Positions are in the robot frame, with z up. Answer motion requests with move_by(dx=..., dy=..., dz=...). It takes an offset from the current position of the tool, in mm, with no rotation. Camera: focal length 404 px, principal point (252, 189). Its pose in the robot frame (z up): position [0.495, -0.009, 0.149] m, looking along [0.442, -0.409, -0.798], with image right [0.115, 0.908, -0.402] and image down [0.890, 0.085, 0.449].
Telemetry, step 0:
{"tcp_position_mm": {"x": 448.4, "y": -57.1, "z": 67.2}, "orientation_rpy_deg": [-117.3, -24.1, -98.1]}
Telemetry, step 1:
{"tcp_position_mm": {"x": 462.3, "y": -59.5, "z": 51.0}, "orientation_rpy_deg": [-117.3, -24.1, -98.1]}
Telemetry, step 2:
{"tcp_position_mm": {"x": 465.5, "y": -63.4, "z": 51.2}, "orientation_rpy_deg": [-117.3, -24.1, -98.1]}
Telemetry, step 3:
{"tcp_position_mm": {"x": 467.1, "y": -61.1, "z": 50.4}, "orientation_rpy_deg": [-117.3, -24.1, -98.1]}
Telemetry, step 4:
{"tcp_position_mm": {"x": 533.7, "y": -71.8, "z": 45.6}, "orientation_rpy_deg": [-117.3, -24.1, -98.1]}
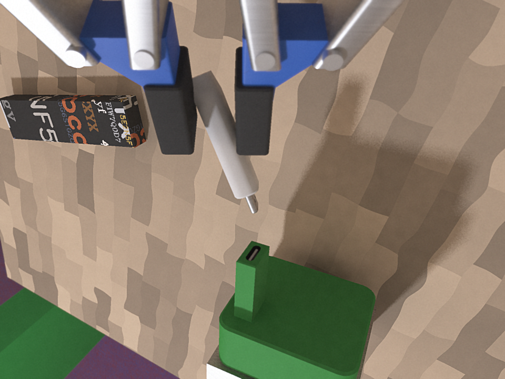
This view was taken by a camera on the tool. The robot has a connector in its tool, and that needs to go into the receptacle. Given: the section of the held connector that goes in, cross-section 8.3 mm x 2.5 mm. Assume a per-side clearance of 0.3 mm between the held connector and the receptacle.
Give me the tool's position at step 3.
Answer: {"x": 467.1, "y": -61.1, "z": 50.4}
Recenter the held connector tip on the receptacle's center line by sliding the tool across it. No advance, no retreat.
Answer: move_by(dx=0.3, dy=1.8, dz=3.5)
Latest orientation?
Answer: [-117.3, -24.1, -98.1]
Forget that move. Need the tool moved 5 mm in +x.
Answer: move_by(dx=5.0, dy=0.0, dz=0.0)
